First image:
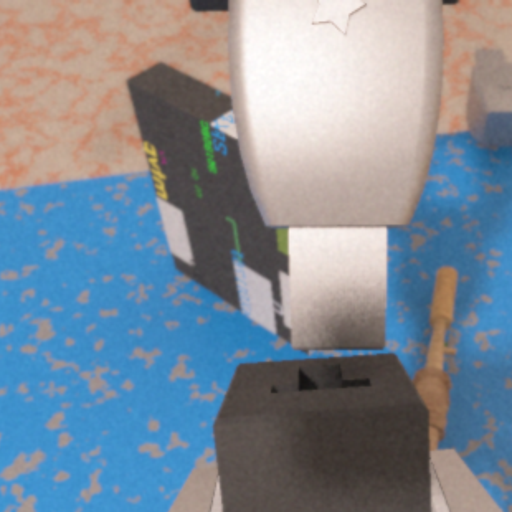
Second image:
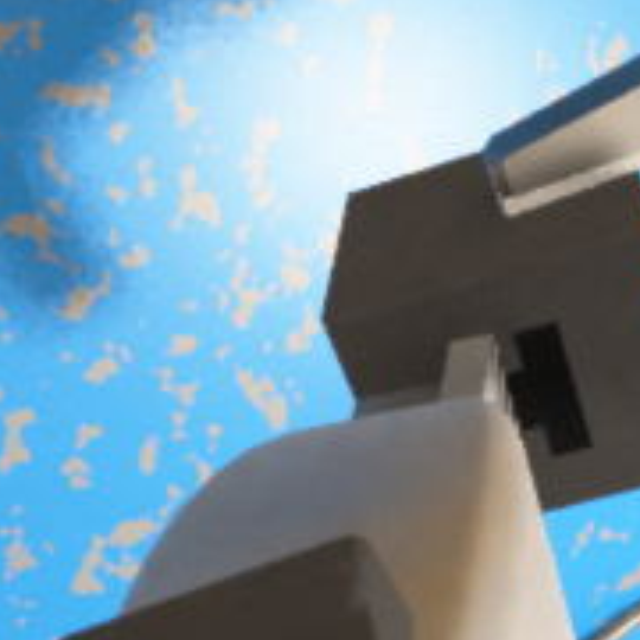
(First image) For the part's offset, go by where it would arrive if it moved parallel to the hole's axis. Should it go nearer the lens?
Yes
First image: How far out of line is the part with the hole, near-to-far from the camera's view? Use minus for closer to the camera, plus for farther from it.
+6.5 mm
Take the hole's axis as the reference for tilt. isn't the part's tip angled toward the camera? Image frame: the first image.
yes
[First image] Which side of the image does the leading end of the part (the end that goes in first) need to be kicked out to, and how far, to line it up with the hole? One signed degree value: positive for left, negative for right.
-3°
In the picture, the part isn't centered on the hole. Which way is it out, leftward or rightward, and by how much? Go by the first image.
Rightward, 3.9 mm
